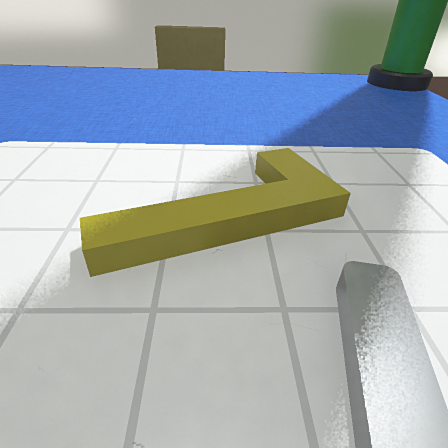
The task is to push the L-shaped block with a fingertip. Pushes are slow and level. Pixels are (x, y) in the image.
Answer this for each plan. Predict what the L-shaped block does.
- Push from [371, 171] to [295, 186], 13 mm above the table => It slides along with almost no turn.
